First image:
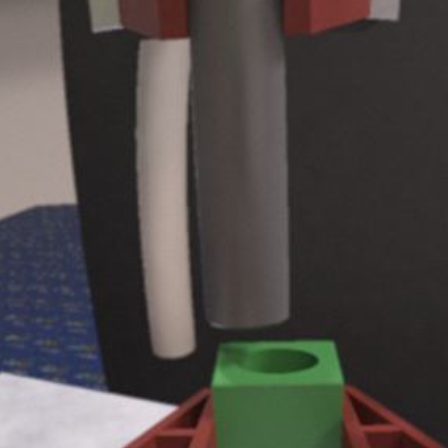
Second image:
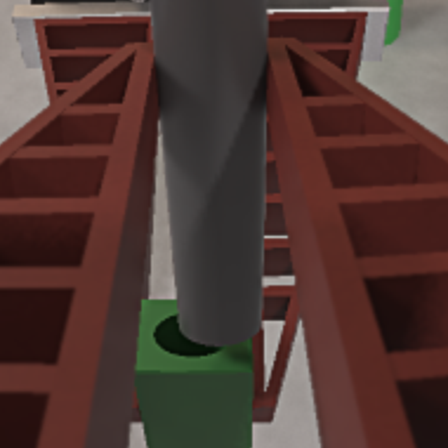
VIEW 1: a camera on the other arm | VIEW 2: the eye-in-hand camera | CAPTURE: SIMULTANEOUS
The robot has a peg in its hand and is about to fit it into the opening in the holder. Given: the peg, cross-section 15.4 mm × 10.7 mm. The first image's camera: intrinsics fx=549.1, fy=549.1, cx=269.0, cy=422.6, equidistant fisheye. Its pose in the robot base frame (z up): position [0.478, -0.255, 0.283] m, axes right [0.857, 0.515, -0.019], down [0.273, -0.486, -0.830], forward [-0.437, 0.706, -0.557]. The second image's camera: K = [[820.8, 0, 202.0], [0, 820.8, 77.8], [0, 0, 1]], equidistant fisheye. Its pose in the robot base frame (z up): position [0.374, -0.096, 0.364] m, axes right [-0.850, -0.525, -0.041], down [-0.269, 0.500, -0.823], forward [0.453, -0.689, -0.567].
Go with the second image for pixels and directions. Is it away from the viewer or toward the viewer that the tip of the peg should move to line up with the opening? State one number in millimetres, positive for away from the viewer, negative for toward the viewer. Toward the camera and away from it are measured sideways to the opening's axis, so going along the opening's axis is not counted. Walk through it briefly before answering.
The second image: tip at [220, 325], opening at [193, 334]
The first image: tip at [247, 320], opening at [277, 360]
Let g be the gap along the axis, d the offset away from the second image's camera, and s the offset to the right in the second image
s ≈ 5.2 mm
In the second image it looks 1.3 mm out along the axis: 0.58 g + 0.81 d - 0.02 s = 1.3
In the first image it looks 7.7 mm out along the axis: 0.9 g - 0.43 d - 0.02 s = 7.7
Solving: g = 7.1 mm, d = -3.3 mm
Answer: 3.3
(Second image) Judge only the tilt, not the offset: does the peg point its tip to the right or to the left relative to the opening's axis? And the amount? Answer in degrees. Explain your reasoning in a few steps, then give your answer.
Tip at [220, 325]
50 mm back along its center line: [213, 118]
If it were straight, that would be at [213, 118]
The difference has a component of 0.0 px to the left
At about 6.96 px/mm, that's 0.0 / 6.96 = 0.0 mm
Its tail end leans asin(0.0 / 50) = 0° that way
Answer: 0°
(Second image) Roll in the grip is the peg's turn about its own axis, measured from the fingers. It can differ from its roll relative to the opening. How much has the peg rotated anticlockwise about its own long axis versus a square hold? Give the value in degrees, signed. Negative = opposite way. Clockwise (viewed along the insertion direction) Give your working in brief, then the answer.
Across its tip, its midline runs from [183, 326] to [256, 323]
Square in the fingers, that would run from [183, 326] to [256, 323]
So it's rolled about 0°
Answer: 0
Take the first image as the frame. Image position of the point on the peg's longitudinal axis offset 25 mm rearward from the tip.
[241, 185]
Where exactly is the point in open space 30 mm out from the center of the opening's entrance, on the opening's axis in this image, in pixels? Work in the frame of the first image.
[273, 198]
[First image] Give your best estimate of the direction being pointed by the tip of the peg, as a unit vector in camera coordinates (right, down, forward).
[0.03, 0.85, 0.53]
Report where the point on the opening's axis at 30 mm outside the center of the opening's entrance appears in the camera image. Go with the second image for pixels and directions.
[185, 231]
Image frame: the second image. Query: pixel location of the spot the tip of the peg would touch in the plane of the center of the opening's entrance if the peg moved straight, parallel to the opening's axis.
[221, 346]
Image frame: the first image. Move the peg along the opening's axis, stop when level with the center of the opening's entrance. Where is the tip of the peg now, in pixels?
[249, 354]
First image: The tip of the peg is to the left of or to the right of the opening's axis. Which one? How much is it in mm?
5.2 mm left
